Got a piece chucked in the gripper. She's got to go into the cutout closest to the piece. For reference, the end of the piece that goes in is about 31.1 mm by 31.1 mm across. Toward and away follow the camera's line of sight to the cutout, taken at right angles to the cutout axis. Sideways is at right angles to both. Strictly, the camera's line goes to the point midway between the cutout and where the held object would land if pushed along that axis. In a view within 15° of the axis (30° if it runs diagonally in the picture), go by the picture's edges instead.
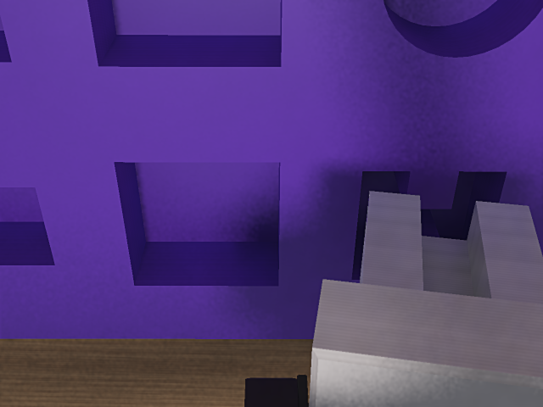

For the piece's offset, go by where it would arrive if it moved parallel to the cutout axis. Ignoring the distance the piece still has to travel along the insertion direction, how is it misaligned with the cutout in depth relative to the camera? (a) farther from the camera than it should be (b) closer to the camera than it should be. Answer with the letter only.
b
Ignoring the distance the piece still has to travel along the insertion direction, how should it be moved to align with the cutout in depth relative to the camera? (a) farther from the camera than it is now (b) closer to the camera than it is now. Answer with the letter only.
a
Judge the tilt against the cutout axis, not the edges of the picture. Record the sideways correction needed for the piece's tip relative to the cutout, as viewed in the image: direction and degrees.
Left, 9°
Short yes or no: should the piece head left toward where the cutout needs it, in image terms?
Yes
